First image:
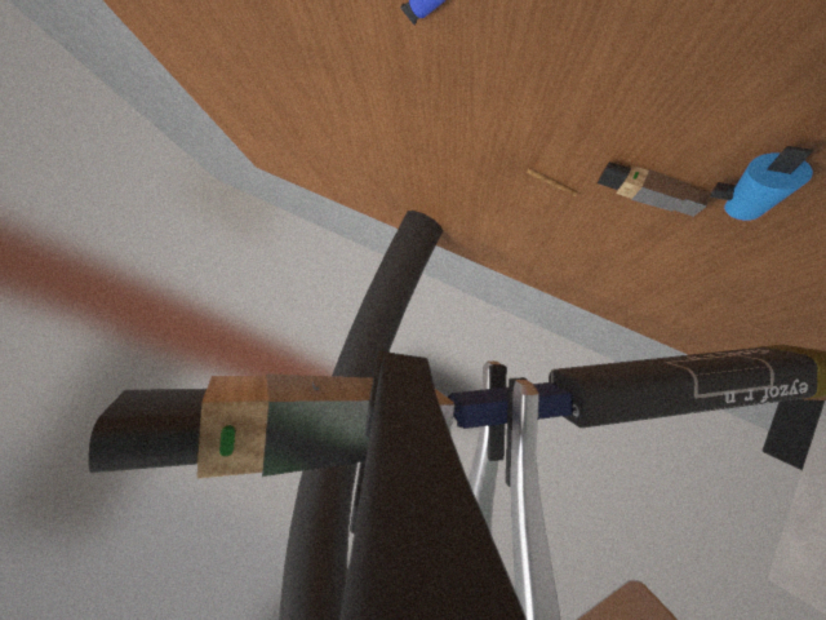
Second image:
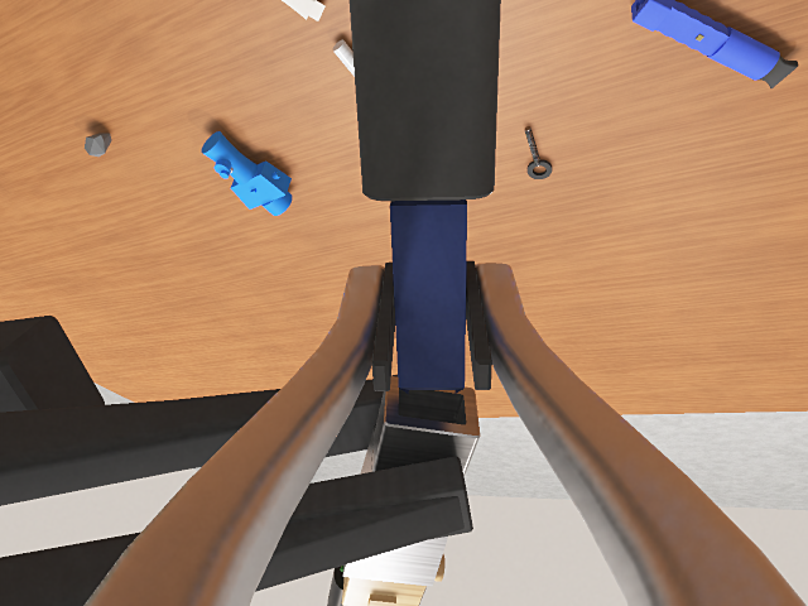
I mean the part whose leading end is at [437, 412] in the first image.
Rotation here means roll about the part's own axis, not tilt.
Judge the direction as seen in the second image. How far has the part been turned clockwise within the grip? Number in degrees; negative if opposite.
7

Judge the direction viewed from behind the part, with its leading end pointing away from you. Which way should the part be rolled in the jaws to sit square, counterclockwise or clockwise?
clockwise

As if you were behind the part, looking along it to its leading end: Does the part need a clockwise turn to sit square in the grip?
yes

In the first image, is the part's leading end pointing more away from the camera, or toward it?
away

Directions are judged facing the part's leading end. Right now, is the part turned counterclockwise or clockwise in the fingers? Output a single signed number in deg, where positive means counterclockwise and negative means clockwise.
-7
